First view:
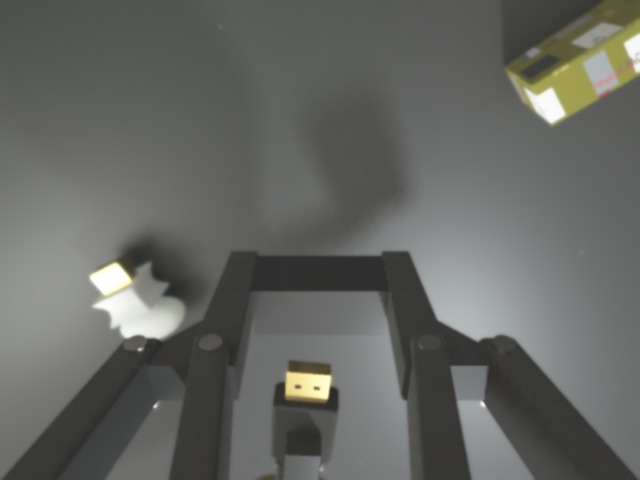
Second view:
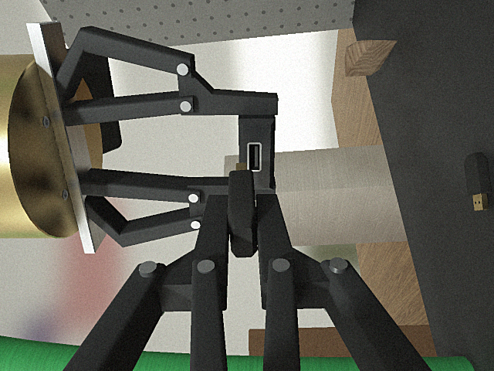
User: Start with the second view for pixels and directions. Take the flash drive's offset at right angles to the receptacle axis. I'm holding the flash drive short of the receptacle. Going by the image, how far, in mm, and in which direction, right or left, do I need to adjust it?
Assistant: 5.0 mm, right

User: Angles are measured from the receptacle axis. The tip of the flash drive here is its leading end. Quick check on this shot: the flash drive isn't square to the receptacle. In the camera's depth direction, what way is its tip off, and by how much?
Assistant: Toward the camera, 5°

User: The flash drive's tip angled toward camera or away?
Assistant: toward

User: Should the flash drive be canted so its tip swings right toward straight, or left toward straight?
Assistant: Right

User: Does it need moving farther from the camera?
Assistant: No.

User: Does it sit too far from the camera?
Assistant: Yes.
